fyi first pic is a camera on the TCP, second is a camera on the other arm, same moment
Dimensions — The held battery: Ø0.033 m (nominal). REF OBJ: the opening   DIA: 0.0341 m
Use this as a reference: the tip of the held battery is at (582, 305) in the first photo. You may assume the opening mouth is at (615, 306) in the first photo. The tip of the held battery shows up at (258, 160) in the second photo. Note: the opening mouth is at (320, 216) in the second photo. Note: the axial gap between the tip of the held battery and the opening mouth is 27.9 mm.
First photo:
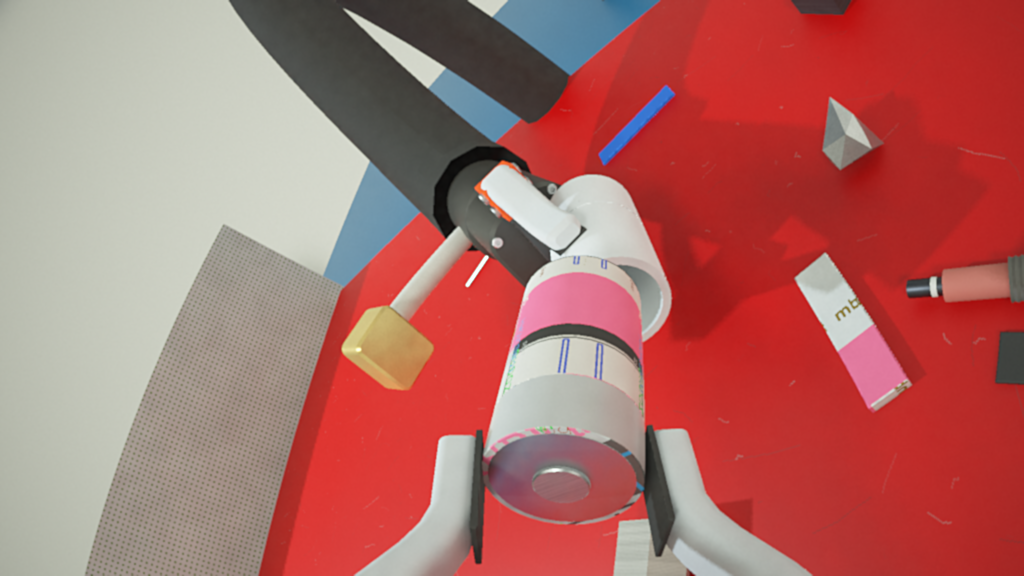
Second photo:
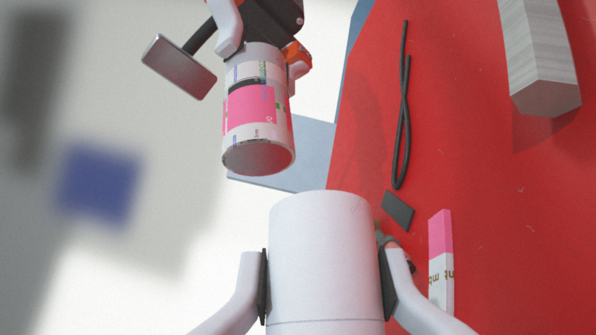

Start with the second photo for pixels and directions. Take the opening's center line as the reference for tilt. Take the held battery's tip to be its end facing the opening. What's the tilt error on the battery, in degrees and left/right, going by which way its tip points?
6° right
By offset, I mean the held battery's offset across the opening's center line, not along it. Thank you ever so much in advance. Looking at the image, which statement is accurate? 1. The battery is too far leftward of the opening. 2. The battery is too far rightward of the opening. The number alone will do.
1
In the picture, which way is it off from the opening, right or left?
left
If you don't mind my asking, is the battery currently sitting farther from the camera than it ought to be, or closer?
farther
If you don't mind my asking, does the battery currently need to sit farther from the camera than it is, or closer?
closer
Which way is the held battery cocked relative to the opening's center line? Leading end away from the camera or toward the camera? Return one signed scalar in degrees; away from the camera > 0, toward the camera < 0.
+7
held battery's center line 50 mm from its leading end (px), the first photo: (566, 441)
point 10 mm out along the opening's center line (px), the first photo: (619, 324)
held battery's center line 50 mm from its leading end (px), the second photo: (255, 78)
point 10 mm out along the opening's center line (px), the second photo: (319, 194)
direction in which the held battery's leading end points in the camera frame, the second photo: [0.10, 0.88, -0.47]
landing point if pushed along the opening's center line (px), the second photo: (254, 217)
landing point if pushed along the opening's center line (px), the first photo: (573, 255)
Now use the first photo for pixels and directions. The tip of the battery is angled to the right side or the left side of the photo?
It is angled to the right side.
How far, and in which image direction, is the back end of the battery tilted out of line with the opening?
9° to the left
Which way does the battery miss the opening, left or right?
left
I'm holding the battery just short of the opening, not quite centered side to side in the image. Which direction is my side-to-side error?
Leftward.
